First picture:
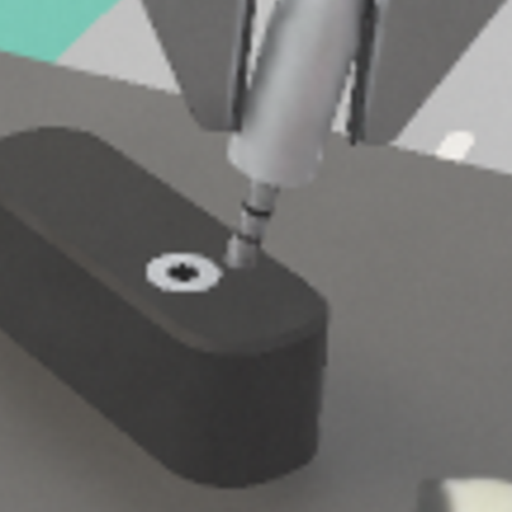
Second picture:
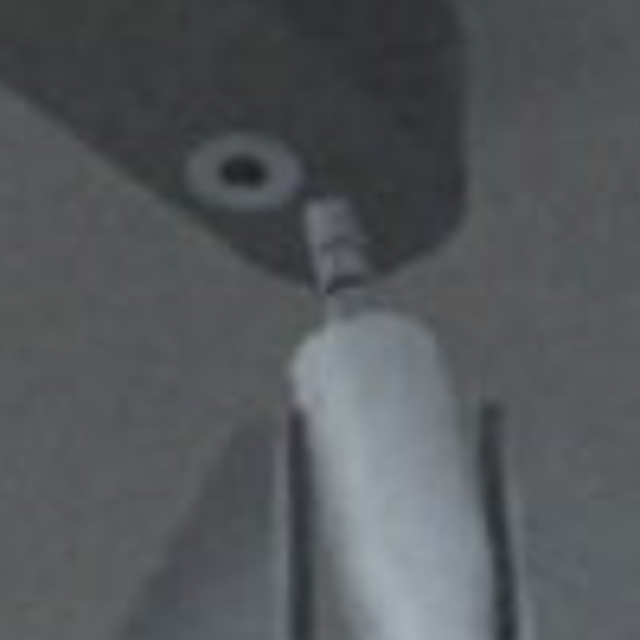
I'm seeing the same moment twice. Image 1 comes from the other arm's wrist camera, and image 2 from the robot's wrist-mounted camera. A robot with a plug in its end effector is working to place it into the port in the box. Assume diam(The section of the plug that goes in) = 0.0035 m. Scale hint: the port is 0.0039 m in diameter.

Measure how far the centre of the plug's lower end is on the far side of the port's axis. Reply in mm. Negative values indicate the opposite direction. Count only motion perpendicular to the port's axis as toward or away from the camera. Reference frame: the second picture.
+0.9

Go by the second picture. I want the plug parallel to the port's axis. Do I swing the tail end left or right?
Left

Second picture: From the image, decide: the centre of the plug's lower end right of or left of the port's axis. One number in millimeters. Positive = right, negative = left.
+6.4
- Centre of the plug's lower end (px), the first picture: (238, 266)
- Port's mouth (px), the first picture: (182, 272)
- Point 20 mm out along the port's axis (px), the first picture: (189, 120)
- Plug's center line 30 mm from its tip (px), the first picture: (311, 38)
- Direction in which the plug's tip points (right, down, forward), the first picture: [-0.22, 0.84, 0.49]
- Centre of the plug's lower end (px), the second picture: (327, 208)
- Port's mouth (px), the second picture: (243, 172)
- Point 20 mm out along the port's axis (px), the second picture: (224, 396)
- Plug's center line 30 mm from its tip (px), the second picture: (411, 559)
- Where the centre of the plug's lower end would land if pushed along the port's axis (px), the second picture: (328, 186)
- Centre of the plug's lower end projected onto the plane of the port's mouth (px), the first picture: (237, 282)
